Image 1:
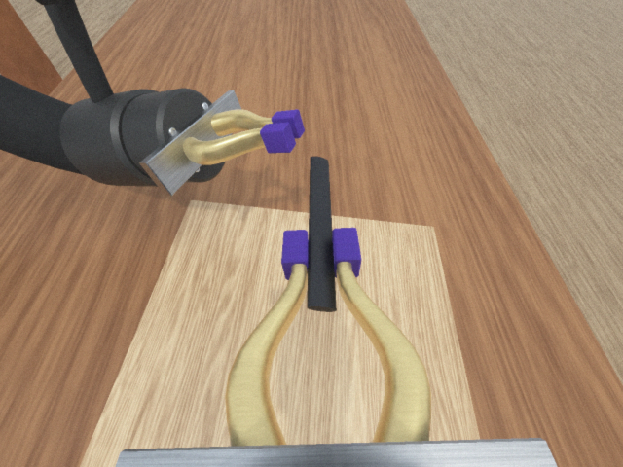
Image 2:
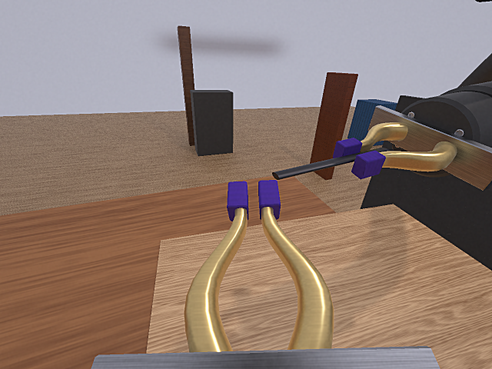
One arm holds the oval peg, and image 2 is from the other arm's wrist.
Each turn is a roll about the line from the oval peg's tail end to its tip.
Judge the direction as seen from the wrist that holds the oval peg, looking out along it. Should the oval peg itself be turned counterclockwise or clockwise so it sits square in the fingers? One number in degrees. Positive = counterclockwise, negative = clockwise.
+19
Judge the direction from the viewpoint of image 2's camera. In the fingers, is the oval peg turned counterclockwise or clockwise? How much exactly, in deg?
19° counterclockwise
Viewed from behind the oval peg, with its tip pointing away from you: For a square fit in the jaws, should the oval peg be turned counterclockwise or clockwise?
counterclockwise
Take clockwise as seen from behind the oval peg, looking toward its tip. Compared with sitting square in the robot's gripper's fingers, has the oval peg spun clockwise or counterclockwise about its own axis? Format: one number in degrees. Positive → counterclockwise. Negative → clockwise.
-19
